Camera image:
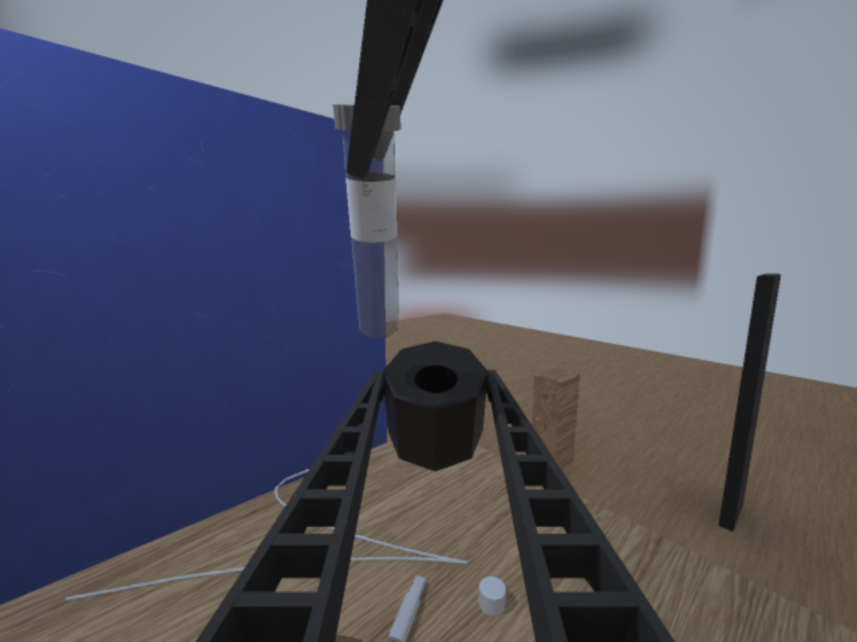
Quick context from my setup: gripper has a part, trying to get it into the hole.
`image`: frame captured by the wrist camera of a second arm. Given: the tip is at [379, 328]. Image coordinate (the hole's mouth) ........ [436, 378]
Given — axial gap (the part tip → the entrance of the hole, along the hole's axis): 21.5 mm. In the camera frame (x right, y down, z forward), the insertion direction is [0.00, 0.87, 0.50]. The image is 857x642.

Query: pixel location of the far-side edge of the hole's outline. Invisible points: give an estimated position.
[434, 365]
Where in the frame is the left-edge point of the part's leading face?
[361, 328]
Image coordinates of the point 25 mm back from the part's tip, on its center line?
[376, 275]
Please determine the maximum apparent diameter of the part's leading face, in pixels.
36
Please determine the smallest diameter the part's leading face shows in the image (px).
19
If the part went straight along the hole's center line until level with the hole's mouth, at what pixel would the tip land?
[382, 367]
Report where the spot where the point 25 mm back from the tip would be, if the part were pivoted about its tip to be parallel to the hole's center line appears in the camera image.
[374, 275]
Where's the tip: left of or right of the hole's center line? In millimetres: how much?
23.9 mm left
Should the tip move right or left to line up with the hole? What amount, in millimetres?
23.9 mm right
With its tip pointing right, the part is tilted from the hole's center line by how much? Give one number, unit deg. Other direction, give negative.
-1.6
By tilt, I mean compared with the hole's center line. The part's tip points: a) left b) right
a
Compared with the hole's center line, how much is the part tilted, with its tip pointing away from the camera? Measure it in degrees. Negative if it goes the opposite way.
0.3
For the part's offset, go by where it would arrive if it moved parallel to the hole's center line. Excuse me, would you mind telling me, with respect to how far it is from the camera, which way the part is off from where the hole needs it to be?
Too far from the camera
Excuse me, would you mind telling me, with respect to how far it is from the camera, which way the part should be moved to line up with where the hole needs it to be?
Nearer the camera
